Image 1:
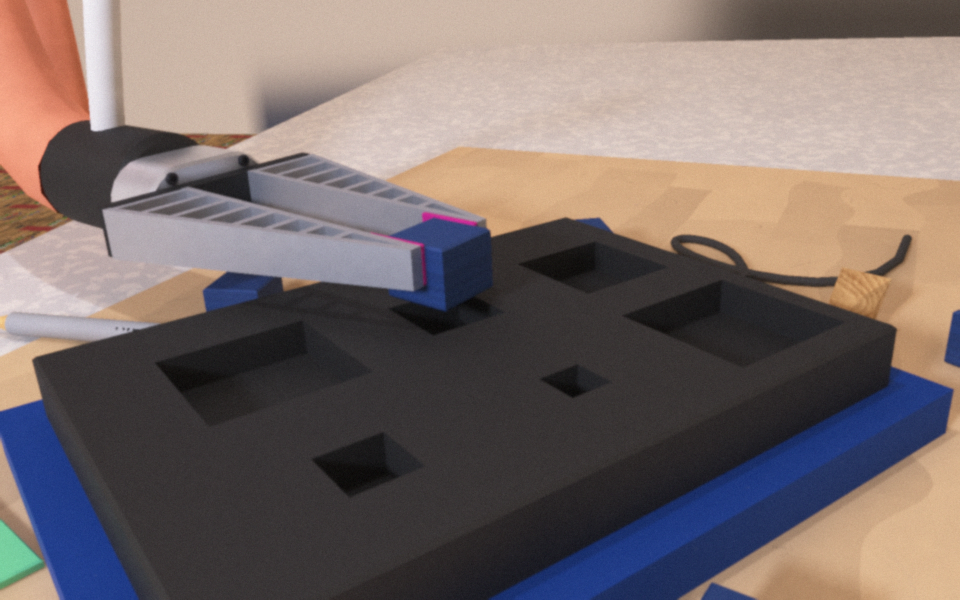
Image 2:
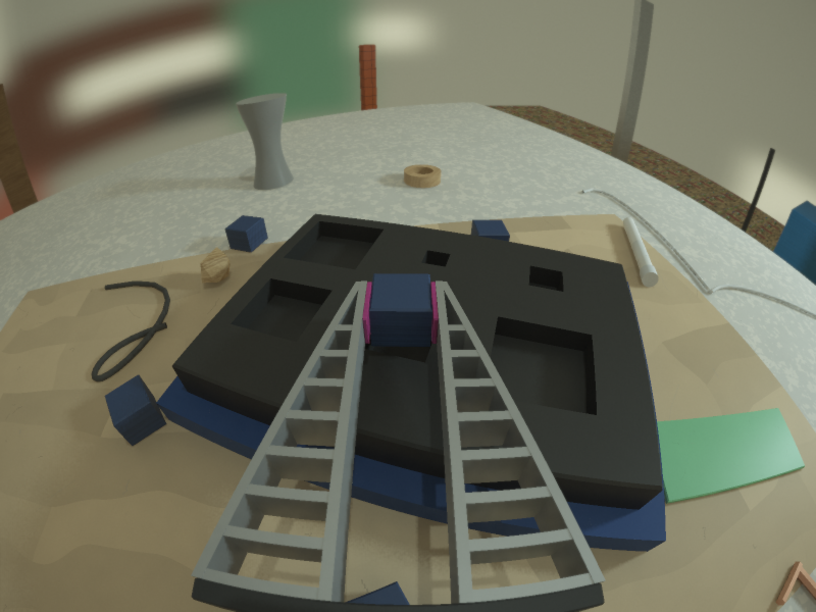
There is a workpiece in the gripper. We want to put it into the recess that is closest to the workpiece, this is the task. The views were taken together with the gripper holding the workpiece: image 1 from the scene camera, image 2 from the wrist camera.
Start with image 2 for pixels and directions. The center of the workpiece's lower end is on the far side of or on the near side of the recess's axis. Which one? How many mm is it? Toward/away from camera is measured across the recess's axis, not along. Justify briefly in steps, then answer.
Image 2: lower end at (401, 327), recess at (403, 333)
Image 1: lower end at (441, 292), recess at (446, 310)
Let g be the gap along the axis, d the offset away from image 2's camera, and s the offset to the right in image 2
s ≈ -0.8 mm
In image 2 it looks 2.5 mm out along the axis: 0.71 g + 0.7 d = 2.5
In image 1 it looks 6.0 mm out along the axis: 0.92 g - 0.25 d - 0.3 s = 6.0
Solving: g = 5.7 mm, d = -2.2 mm
Answer: near side, 2.2 mm
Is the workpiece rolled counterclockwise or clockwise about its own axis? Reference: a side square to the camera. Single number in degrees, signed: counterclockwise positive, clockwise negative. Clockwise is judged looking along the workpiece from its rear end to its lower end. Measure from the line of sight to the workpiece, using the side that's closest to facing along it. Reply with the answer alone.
-1
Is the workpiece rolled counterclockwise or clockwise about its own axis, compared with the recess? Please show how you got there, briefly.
Across its lower end, its midline runs from (375, 327) to (427, 327)
Matched to the recess, that would run from (376, 322) to (426, 333)
So it's rolled about 17° counterclockwise
Answer: counterclockwise
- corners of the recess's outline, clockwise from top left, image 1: (387, 308), (457, 288), (505, 312), (433, 335)
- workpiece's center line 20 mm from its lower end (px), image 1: (437, 235)
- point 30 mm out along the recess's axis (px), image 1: (440, 223)
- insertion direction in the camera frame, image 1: [0.04, 0.92, 0.38]
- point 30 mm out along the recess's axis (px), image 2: (402, 280)
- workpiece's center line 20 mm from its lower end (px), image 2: (401, 291)
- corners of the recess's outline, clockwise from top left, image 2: (384, 308), (440, 319), (425, 362), (362, 348)
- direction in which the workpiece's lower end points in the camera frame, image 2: [-0.01, 0.76, 0.65]
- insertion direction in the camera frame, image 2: [0.00, 0.76, 0.65]
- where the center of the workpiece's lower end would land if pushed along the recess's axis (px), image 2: (401, 336)
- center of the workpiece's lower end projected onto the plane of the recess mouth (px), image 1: (442, 308)
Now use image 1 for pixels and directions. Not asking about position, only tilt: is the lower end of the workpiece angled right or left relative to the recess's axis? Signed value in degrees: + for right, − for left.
0
